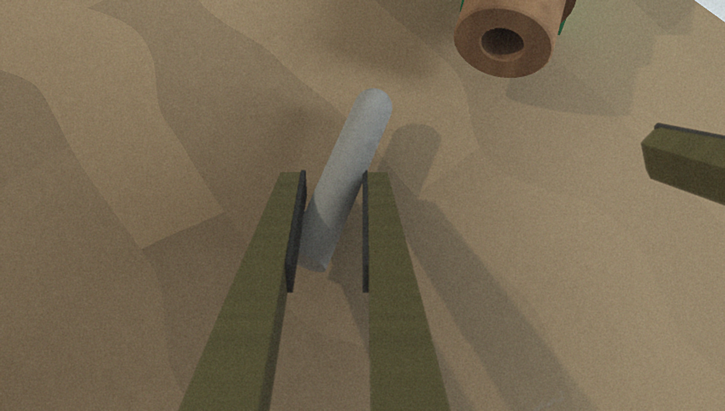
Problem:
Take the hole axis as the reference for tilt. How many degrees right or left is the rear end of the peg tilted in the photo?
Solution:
2° left.

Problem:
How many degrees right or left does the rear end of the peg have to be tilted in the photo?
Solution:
2° right.

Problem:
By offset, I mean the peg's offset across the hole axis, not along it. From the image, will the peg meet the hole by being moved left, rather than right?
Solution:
No

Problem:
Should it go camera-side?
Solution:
Yes.

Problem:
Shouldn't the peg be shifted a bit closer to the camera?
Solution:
Yes

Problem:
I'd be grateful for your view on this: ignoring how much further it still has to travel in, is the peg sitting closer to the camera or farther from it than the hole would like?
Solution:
farther

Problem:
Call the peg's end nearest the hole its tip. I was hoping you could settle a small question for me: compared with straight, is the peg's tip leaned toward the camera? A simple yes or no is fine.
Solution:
Yes
